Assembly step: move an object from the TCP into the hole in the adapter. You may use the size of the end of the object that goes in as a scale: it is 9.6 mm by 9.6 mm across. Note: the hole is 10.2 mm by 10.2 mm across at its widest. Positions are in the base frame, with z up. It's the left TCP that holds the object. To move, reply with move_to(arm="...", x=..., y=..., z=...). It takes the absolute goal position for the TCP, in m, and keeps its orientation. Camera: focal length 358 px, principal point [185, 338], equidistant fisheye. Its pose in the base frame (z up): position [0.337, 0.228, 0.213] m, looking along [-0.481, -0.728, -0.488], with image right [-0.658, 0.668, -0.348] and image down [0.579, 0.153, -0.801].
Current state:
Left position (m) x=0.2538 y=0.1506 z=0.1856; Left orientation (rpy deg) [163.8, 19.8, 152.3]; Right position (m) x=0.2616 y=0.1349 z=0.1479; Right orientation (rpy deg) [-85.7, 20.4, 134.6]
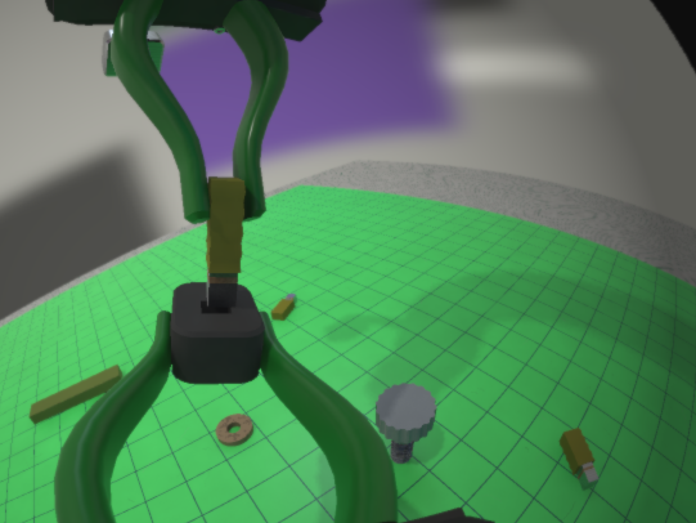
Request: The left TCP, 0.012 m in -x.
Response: move_to(arm="left", x=0.2418, y=0.1506, z=0.1856)
